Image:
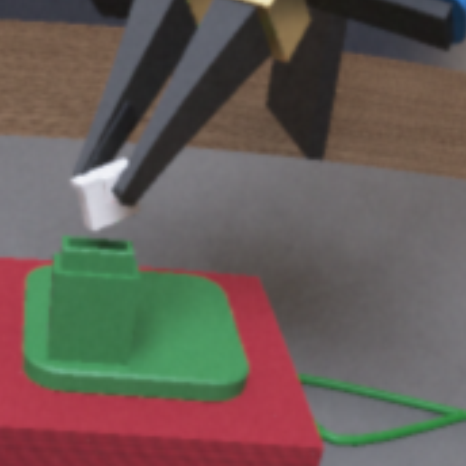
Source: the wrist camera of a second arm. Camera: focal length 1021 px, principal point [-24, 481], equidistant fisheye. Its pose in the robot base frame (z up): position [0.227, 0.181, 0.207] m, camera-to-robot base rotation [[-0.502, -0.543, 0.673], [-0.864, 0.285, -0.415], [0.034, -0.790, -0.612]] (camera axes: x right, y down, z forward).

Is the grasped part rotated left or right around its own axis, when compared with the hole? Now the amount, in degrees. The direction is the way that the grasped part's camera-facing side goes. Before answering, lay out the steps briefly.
Across its lower end, its midline runs from [89, 229] to [136, 209]
Matched to the hole, that would run from [85, 224] to [141, 214]
So it's rolled about 29° right
Final answer: right, 29 degrees
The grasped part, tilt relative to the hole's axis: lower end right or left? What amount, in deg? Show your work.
Lower end at [113, 219]
10 mm back along its center line: [106, 186]
If it were straight, that would be at [116, 185]
The difference has a component of 10.3 px left
At about 3.74 px/mm, that's 10.3 / 3.74 = 2.8 mm
Its upper end leans asin(2.8 / 10) = 16° that way, so its lower end points right
Final answer: right, 16 degrees
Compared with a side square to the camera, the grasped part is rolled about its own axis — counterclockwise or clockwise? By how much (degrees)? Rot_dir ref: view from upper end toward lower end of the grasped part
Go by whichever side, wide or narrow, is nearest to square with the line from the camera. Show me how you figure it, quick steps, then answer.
Across its lower end, its midline runs from [89, 229] to [136, 209]
Square to the camera, that would run from [85, 224] to [141, 214]
So it's rolled about 27° counterclockwise
Final answer: counterclockwise, 27 degrees
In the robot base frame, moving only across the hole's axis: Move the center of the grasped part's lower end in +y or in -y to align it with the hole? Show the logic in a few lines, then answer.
Move right ≈ -3.4 mm, along [-0.63, -0.78, 0.00]
Move away from the camera ≈ 0.2 mm, along [0.78, -0.63, 0.00]
y: -3.4 × -0.78 + 0.2 × -0.63 = 2.5 mm
Final answer: +y
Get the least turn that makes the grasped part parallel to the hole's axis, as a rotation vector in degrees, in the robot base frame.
[14, -8, 0]
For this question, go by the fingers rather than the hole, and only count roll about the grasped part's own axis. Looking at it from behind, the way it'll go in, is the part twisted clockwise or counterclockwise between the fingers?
clockwise
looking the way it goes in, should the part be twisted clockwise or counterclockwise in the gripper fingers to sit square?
counterclockwise
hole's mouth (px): [98, 244]
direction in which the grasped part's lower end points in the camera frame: [0.25, 0.77, 0.59]
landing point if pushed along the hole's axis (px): [110, 246]
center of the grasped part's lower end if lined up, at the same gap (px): [100, 217]
